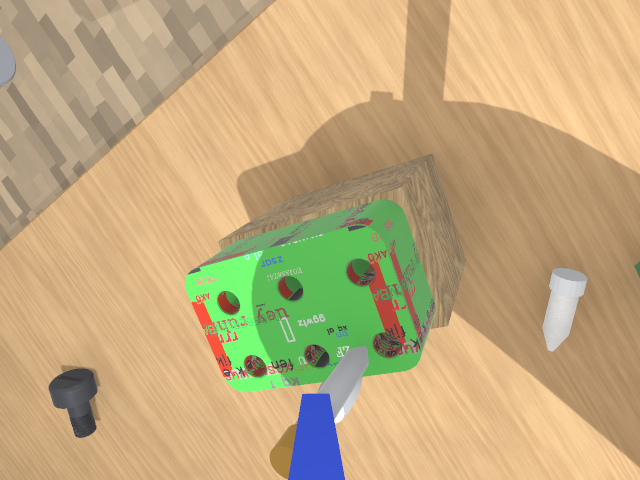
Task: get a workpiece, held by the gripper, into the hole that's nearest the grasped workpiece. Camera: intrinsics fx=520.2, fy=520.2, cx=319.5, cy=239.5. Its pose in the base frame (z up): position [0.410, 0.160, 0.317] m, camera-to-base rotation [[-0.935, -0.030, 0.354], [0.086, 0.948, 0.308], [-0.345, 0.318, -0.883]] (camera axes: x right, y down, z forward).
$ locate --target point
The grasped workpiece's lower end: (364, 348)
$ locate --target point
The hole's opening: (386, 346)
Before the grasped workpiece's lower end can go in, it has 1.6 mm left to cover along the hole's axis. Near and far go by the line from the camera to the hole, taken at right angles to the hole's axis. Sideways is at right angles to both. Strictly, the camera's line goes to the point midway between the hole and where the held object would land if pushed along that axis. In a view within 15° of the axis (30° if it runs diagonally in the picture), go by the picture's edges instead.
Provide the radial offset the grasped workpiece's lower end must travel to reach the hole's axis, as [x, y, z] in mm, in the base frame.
[-9.0, -1.1, 0.0]
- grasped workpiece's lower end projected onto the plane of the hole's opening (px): (365, 346)
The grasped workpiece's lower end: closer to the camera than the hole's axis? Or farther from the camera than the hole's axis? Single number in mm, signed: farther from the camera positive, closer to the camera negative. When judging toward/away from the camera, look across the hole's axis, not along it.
5.0
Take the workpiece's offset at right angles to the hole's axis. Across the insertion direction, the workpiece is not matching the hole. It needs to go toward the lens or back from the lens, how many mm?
Toward the lens, 5.0 mm.
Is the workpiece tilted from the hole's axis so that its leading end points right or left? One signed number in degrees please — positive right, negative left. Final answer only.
3
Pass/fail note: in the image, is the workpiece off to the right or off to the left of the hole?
Off to the left
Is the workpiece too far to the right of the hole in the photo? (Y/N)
N
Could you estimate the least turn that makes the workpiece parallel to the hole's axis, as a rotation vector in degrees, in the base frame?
[0, -3, 0]
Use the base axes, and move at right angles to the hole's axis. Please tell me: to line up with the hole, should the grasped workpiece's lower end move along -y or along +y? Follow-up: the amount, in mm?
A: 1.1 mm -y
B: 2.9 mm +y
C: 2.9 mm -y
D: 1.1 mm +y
A
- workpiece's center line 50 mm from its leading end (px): (315, 420)
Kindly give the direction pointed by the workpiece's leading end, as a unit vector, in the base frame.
[-0.06, 0.01, -1.00]
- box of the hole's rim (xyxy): [372, 333, 400, 359]
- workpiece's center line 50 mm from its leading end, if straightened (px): (324, 423)
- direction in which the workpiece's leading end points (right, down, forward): [0.40, -0.31, 0.86]
